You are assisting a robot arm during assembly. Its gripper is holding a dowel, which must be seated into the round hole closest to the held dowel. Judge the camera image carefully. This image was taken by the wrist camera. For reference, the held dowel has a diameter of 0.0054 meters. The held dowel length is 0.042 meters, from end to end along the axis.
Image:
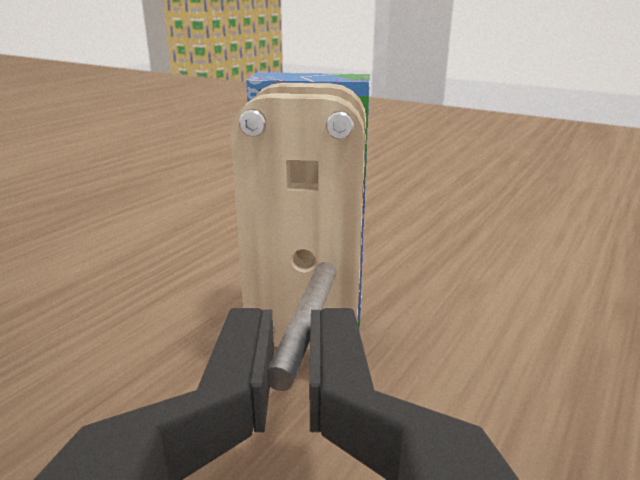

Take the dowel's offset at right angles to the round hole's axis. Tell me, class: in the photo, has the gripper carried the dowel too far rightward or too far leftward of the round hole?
It has carried it too far rightward.

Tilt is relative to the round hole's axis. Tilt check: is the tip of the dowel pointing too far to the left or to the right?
right

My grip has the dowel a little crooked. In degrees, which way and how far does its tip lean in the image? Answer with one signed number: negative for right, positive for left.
-7°

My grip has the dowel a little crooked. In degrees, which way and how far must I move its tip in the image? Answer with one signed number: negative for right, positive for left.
7°
